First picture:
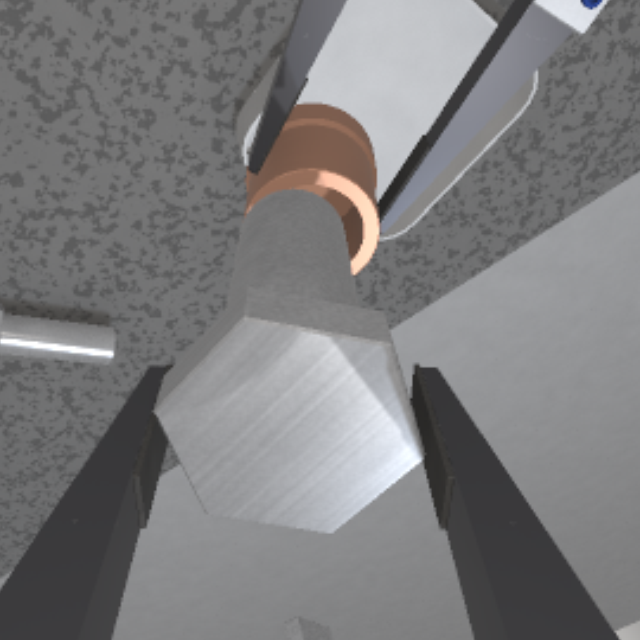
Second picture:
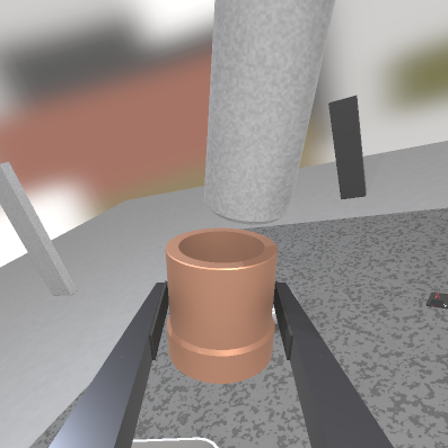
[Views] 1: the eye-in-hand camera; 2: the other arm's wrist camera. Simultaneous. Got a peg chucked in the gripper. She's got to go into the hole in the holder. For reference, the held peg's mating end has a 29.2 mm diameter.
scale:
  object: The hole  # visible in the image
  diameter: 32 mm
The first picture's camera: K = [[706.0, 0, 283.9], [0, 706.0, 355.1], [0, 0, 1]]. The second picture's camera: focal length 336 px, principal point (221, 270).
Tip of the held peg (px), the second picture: (246, 207)
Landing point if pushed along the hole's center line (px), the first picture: (293, 211)
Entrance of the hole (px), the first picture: (311, 233)
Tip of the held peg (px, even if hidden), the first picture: (292, 238)
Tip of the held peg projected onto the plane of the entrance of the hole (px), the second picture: (244, 249)
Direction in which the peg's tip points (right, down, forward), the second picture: [-0.08, 0.81, 0.58]
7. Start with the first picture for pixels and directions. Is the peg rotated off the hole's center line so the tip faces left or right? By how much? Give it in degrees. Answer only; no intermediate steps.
1° left
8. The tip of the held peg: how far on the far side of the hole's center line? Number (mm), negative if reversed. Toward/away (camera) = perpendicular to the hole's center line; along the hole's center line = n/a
-7.4
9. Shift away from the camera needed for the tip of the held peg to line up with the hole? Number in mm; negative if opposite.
7.4
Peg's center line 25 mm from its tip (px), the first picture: (292, 273)
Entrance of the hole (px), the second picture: (221, 245)
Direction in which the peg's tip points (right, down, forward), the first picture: [0.01, -0.49, 0.87]
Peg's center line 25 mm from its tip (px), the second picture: (256, 130)
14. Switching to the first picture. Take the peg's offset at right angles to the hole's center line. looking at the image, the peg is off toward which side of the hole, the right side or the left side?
the left side
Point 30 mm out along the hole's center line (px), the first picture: (311, 290)
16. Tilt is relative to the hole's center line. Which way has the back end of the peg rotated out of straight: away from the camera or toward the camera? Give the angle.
Toward the camera, 11°
